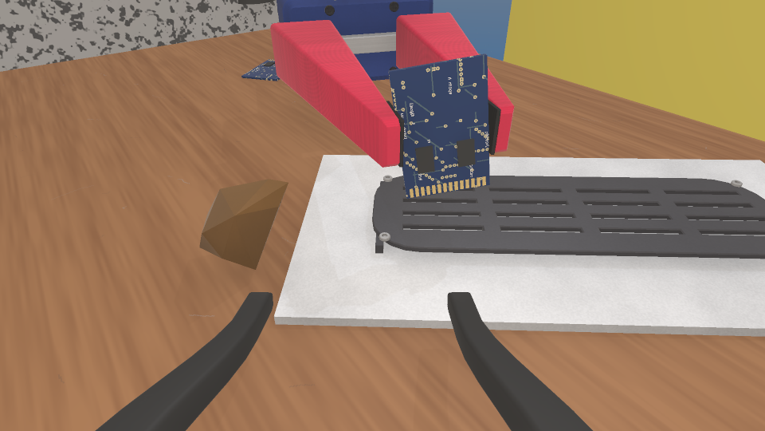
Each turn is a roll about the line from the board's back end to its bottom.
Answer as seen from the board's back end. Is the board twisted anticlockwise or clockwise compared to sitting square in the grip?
Clockwise
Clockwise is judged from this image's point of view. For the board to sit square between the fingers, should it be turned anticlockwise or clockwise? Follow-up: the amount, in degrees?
11° anticlockwise
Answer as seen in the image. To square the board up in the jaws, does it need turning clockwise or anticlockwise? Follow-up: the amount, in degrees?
11° anticlockwise
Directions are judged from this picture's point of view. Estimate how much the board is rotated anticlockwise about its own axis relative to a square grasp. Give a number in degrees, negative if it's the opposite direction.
-11
